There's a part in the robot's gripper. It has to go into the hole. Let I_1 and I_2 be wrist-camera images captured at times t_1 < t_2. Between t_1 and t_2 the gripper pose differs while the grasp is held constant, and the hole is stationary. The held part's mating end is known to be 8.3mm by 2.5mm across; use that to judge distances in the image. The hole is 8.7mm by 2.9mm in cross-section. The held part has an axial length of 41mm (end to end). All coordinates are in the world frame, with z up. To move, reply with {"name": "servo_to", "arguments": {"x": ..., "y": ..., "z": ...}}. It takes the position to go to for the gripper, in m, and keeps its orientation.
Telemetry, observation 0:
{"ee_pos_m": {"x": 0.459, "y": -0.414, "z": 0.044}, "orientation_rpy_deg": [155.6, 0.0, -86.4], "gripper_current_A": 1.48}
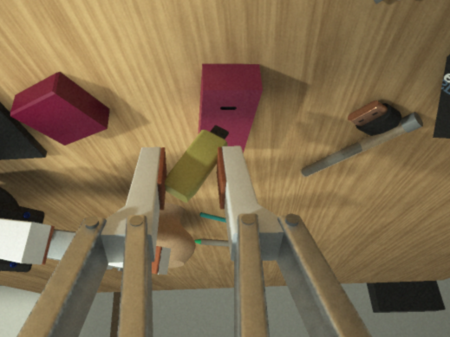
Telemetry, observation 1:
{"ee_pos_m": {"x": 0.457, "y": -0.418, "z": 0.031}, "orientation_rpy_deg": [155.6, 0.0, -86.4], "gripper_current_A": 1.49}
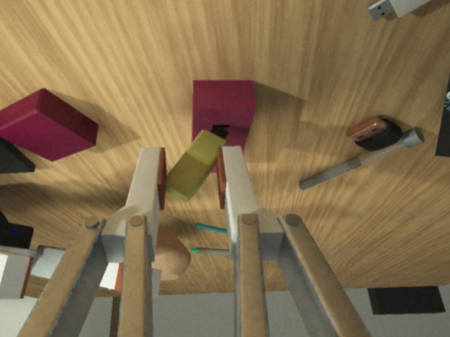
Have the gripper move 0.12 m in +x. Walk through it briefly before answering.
Now at {"x": 0.457, "y": -0.418, "z": 0.031}
Move by {"x": 0.120, "y": 0.000, "z": 0.000}
x: 0.457 + 0.120 = 0.577
y: -0.418 + 0.000 = -0.418
z: 0.031 + 0.000 = 0.031
Answer: {"name": "servo_to", "arguments": {"x": 0.577, "y": -0.418, "z": 0.031}}
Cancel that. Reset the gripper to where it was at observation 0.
{"name": "servo_to", "arguments": {"x": 0.459, "y": -0.414, "z": 0.044}}
